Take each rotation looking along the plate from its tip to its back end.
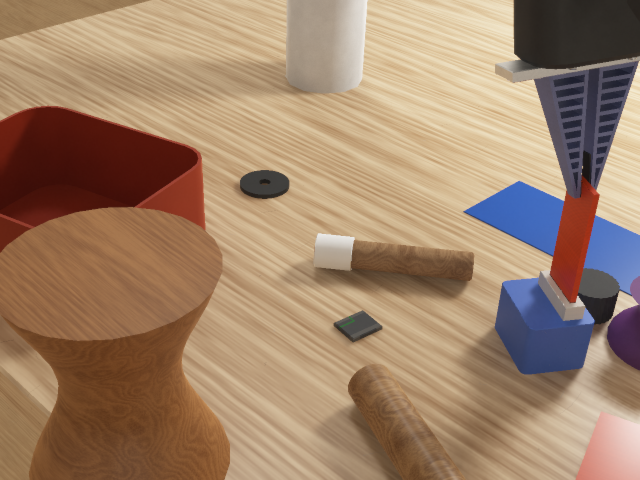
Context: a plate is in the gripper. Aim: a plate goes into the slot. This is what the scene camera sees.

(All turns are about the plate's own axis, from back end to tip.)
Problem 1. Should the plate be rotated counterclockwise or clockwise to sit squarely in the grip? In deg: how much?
3.9° clockwise
